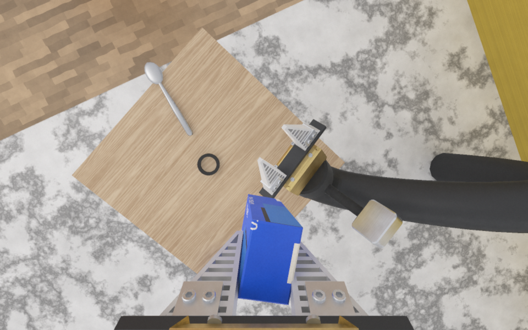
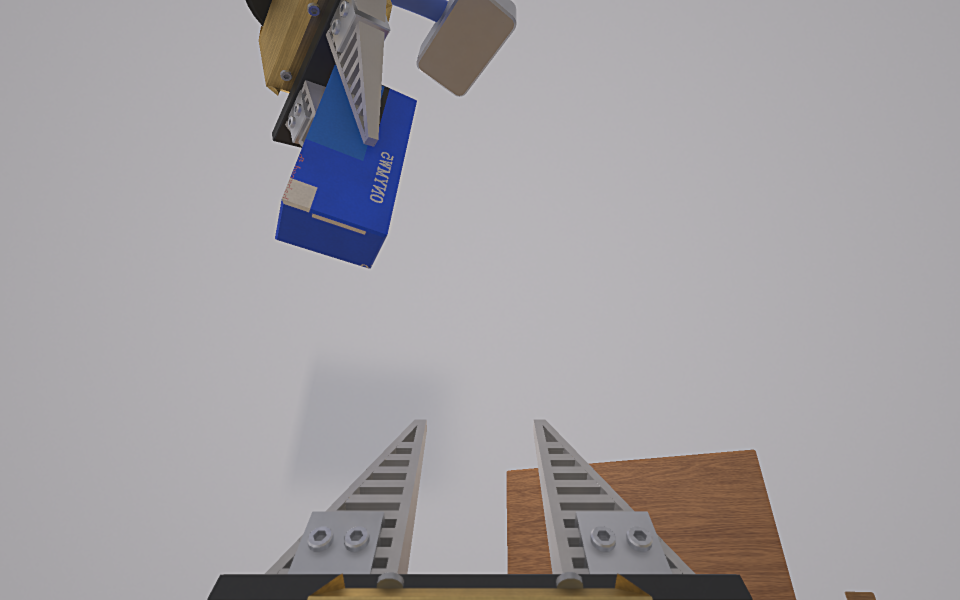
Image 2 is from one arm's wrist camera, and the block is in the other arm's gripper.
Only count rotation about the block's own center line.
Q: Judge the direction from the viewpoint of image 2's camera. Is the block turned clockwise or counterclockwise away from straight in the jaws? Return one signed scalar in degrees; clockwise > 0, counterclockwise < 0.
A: -10.5
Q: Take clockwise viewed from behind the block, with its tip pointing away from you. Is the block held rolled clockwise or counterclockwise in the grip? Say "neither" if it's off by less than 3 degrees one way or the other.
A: clockwise
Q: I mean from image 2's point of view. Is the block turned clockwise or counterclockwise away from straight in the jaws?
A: counterclockwise
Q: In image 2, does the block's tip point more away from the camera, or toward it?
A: toward
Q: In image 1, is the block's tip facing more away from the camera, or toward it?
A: away
